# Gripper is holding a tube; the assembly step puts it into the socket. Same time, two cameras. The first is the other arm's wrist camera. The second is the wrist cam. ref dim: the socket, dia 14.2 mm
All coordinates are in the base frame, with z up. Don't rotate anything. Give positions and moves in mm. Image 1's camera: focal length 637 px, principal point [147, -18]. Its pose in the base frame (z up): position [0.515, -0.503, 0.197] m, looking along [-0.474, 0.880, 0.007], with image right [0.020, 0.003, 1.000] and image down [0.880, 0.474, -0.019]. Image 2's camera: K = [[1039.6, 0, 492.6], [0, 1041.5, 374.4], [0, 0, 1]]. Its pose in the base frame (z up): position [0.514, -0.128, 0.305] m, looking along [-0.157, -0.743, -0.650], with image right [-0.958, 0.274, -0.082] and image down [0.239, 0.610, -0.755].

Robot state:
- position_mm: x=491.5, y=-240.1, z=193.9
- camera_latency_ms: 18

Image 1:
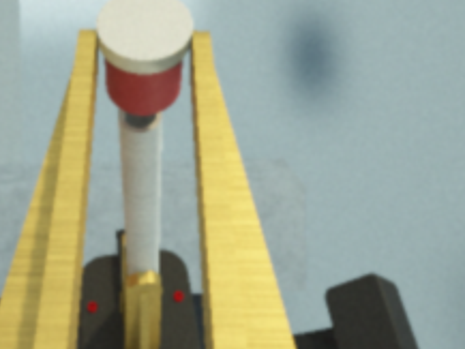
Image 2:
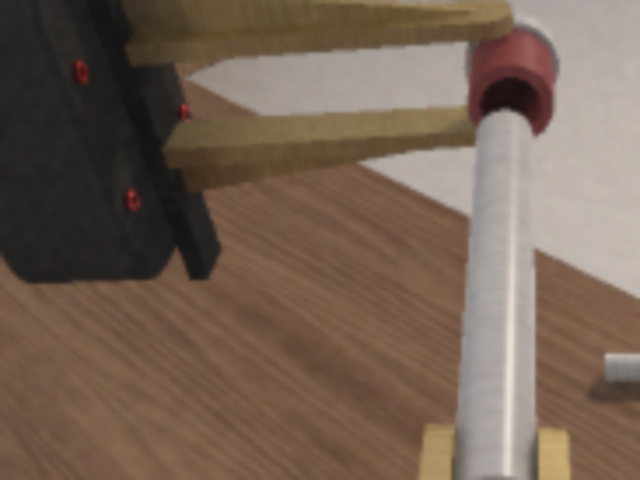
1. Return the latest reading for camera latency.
18 ms
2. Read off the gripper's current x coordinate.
491.5
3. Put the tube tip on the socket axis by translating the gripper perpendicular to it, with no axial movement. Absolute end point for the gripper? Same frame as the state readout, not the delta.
x=490.3, y=-239.7, z=194.8
